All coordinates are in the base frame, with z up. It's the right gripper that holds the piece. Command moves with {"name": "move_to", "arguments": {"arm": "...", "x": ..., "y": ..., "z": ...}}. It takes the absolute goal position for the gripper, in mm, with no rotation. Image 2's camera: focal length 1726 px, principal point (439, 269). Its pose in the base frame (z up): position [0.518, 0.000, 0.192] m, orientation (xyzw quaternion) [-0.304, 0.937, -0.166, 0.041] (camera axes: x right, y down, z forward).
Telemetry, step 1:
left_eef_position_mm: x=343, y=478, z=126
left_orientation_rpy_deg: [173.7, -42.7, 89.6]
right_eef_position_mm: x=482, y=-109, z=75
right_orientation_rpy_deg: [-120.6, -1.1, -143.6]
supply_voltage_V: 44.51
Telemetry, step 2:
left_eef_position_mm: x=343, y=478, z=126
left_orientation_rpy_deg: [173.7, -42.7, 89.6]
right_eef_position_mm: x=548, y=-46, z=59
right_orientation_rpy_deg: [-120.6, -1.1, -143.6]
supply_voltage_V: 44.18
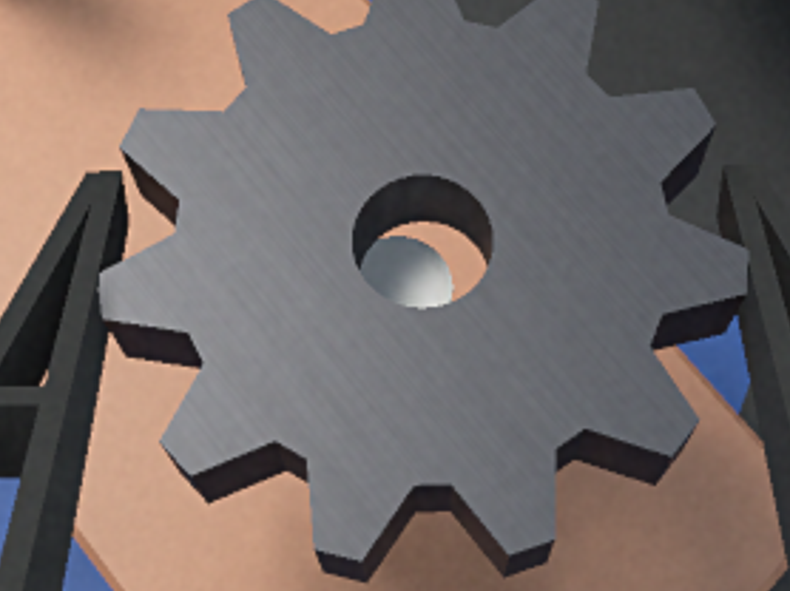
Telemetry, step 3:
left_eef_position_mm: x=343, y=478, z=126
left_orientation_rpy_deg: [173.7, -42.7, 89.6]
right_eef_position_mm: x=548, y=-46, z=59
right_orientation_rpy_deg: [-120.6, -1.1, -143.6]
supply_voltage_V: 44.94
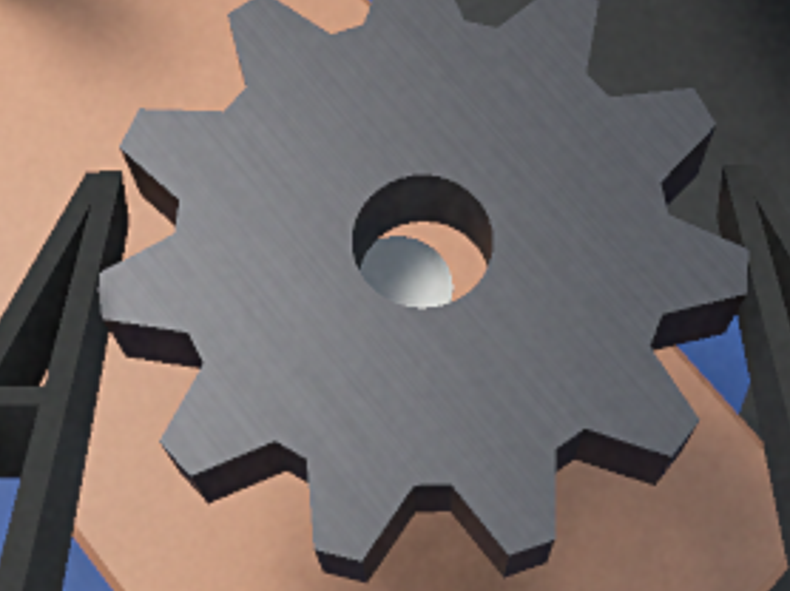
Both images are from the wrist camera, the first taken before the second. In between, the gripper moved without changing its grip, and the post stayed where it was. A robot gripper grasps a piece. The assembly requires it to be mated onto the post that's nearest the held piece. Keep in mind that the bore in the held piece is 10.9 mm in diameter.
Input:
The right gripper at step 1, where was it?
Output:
x=482, y=-109, z=75
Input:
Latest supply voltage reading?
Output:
44.94 V
